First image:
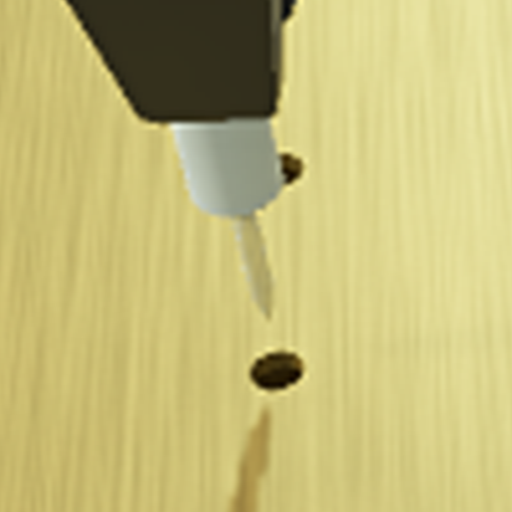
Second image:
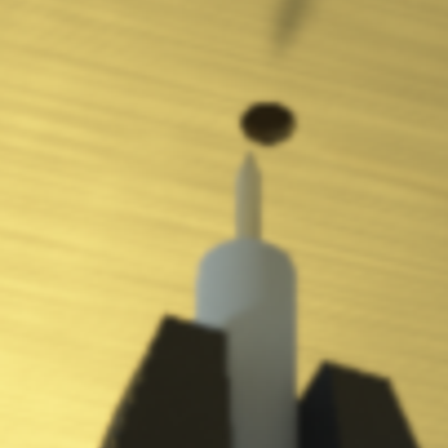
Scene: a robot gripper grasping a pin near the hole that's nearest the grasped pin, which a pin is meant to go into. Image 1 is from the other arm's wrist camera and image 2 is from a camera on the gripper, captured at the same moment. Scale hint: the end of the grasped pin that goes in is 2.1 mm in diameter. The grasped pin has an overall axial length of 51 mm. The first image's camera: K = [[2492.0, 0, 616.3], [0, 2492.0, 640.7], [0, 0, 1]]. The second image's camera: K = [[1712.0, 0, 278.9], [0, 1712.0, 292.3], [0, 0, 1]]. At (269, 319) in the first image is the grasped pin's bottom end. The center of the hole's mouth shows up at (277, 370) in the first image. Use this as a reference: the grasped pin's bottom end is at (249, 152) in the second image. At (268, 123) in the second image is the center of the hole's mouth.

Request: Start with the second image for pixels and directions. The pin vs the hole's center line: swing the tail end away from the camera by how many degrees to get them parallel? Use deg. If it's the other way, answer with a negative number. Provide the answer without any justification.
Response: 0
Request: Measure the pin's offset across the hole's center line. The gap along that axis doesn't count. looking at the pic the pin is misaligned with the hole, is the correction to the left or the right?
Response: to the right
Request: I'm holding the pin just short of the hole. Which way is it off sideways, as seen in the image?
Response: Left.
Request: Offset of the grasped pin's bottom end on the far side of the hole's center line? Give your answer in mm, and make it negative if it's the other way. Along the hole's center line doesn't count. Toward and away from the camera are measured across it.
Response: -0.5
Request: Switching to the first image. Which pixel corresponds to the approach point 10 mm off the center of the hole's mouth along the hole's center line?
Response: (256, 285)
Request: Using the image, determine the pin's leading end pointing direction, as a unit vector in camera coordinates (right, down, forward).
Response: [0.07, 0.63, 0.77]
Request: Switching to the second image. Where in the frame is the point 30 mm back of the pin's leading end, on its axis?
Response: (243, 420)
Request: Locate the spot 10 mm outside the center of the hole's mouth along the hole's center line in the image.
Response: (267, 200)
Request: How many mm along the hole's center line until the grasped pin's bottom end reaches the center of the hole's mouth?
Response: 4.5 mm
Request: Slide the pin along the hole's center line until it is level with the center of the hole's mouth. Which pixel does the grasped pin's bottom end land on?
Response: (250, 118)
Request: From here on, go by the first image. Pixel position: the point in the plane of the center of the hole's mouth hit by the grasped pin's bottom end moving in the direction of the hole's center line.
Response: (278, 357)
